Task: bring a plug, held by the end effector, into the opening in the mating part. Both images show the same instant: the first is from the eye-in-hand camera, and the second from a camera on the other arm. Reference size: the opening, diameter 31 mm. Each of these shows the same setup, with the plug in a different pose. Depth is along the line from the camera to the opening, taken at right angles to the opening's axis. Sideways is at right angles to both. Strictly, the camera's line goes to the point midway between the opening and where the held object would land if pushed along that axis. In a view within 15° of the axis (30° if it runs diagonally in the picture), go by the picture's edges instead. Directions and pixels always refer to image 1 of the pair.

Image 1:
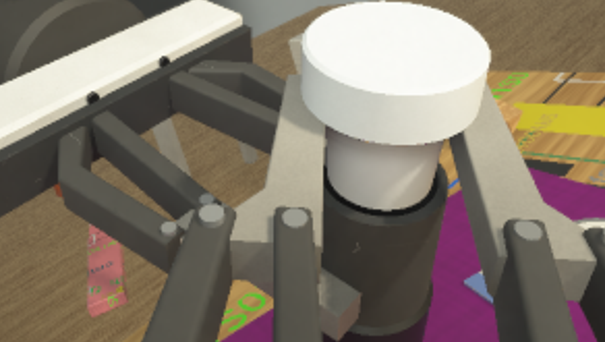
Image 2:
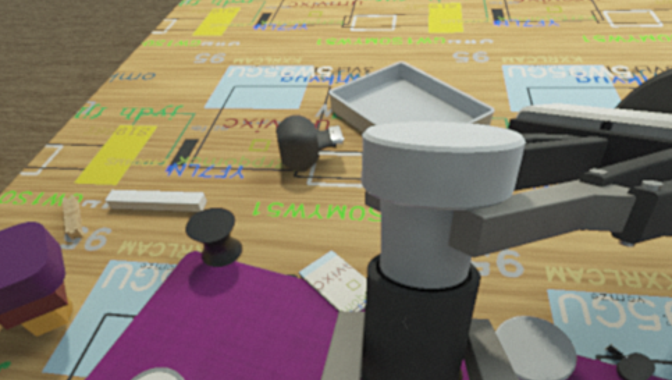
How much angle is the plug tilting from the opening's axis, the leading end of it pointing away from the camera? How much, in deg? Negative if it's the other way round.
0
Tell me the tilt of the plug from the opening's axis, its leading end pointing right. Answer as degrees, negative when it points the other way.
0
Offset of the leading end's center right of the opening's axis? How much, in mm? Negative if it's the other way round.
0.0
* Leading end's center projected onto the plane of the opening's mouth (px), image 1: (378, 174)
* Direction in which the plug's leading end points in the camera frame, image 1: [0.01, 0.83, 0.55]

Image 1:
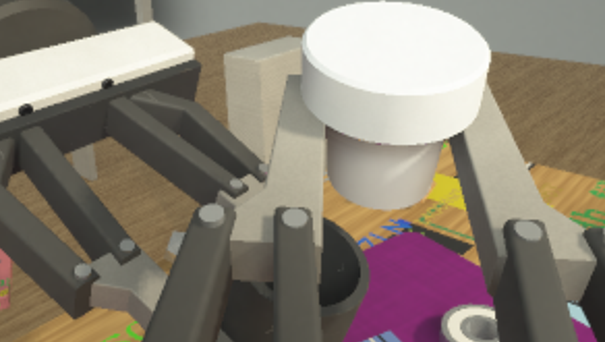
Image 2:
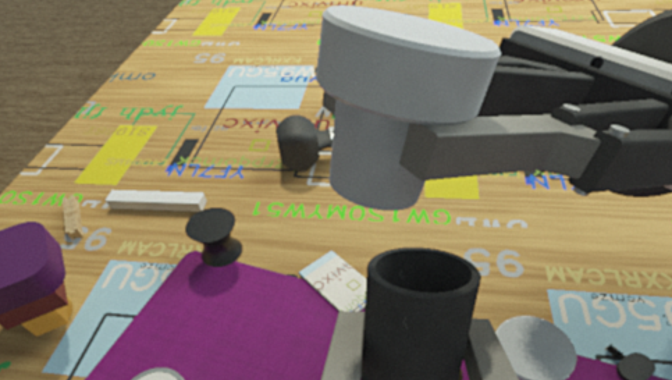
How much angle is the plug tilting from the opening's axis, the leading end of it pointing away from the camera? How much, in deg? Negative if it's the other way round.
6
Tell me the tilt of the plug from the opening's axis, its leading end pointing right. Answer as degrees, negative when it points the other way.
13
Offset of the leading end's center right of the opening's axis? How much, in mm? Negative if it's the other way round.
9.5
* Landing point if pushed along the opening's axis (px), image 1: (351, 236)
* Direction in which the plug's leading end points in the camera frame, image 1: [0.01, 0.83, 0.55]

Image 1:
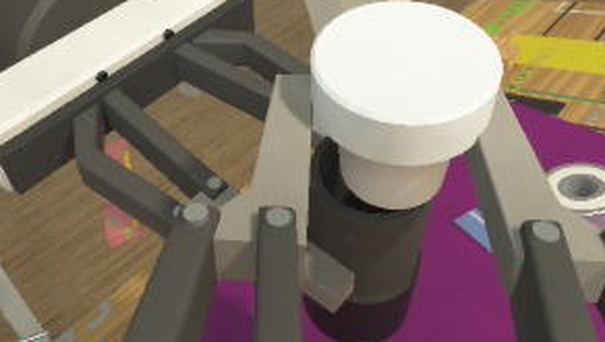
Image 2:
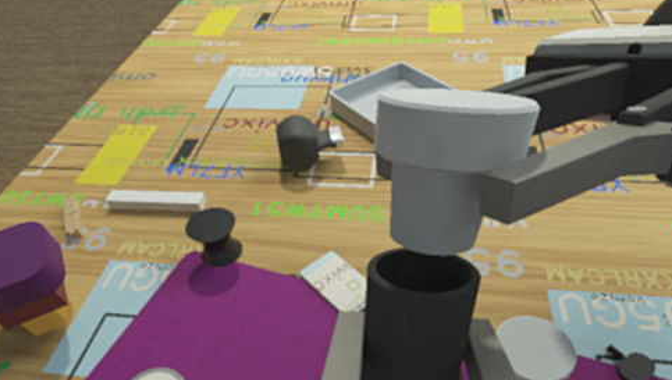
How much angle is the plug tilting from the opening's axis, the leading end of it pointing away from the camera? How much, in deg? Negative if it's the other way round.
1
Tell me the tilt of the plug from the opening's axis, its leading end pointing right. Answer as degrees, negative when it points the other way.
2
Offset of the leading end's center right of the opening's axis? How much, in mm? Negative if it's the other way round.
5.1
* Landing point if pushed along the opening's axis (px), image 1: (388, 186)
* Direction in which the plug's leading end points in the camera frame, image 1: [0.06, 0.73, 0.68]

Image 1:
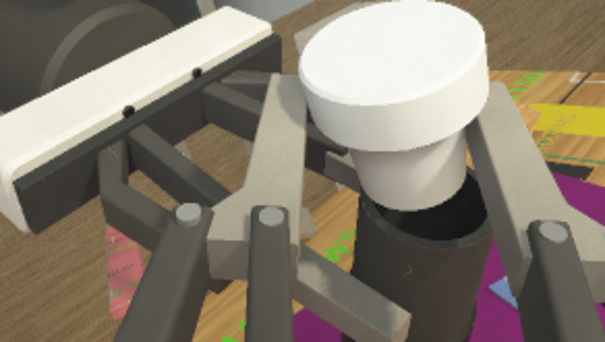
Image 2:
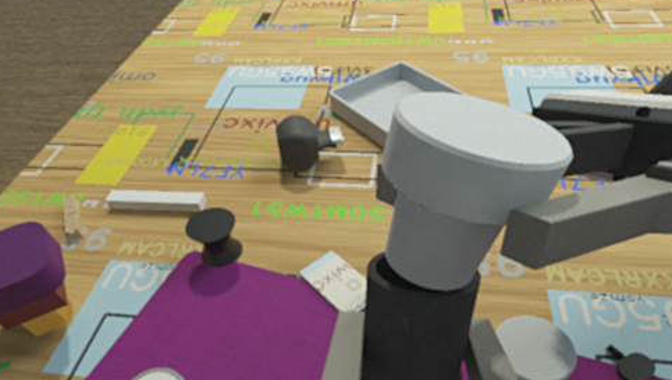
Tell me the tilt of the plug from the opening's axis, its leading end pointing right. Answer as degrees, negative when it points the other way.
14
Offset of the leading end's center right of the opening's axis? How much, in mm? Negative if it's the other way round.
-5.3
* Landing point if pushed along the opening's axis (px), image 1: (409, 187)
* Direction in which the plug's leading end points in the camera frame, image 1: [0.27, 0.80, 0.54]

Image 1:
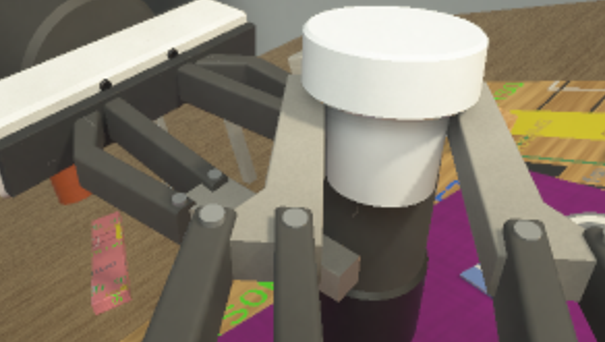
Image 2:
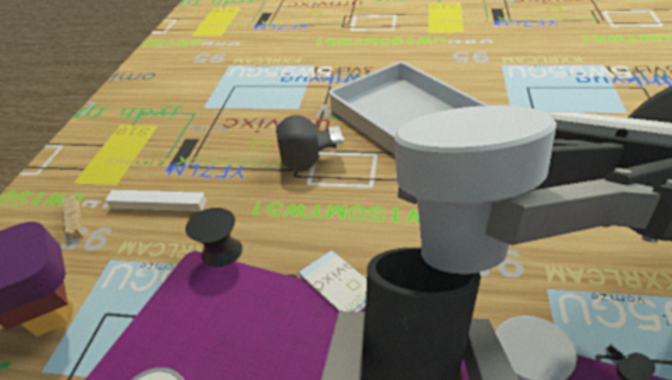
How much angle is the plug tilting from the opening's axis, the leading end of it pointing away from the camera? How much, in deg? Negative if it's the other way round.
-9
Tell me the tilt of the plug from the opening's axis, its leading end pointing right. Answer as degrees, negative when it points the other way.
1
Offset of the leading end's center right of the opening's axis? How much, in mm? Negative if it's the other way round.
1.8
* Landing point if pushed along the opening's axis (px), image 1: (379, 184)
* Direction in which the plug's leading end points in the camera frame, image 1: [-0.01, 0.93, 0.37]

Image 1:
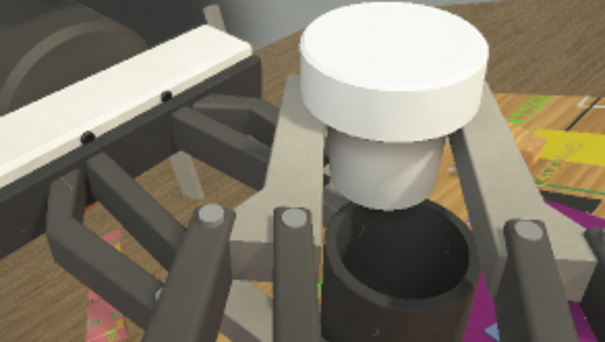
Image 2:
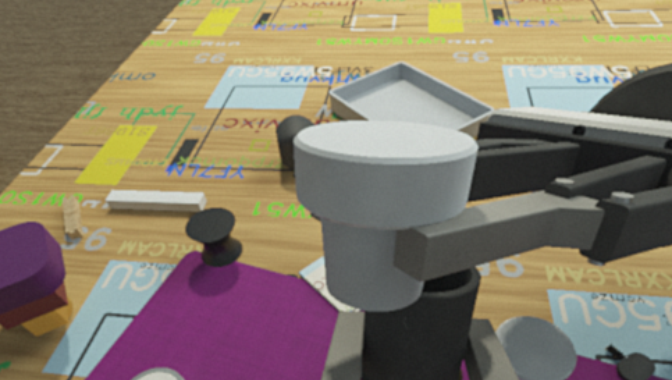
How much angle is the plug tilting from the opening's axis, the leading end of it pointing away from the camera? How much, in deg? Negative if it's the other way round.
0
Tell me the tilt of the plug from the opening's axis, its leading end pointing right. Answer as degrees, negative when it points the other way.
2
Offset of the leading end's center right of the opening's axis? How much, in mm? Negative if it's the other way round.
-6.9
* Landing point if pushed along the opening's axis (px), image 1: (381, 179)
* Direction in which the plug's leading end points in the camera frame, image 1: [0.04, 0.85, 0.53]
